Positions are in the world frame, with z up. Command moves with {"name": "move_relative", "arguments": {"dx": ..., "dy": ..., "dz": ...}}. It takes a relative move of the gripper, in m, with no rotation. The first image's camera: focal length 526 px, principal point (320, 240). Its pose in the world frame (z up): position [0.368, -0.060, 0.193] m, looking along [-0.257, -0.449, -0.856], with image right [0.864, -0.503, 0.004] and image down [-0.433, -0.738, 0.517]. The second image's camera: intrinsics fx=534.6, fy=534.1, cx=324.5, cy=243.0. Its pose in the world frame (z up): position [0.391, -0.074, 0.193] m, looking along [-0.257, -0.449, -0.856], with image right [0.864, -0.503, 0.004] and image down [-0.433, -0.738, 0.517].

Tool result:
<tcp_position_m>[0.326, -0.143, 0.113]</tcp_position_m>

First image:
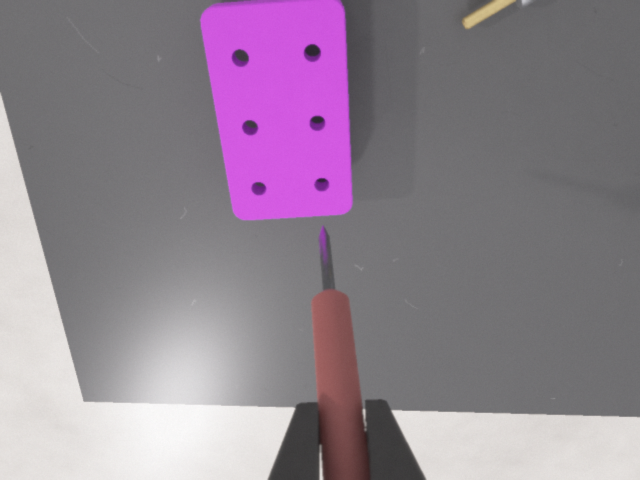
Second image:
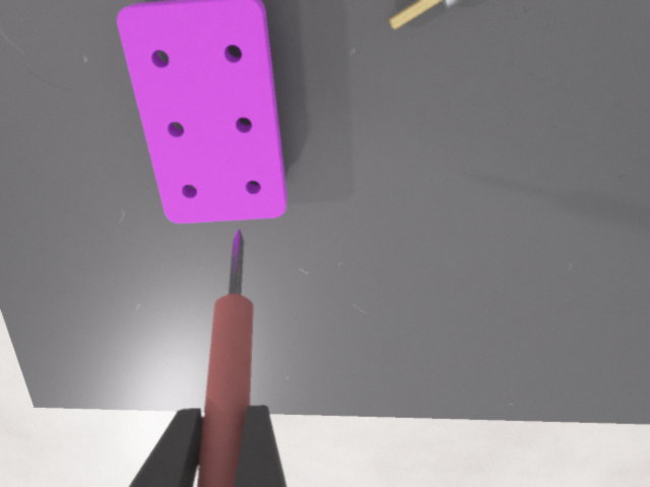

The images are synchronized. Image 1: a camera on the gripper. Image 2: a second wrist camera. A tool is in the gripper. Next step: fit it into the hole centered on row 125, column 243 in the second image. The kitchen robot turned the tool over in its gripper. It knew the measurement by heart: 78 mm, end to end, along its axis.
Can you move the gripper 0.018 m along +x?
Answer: {"name": "move_relative", "arguments": {"dx": 0.018, "dy": 0.000, "dz": 0.000}}
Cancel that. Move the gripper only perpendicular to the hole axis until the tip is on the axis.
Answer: {"name": "move_relative", "arguments": {"dx": 0.008, "dy": 0.018, "dz": 0.000}}
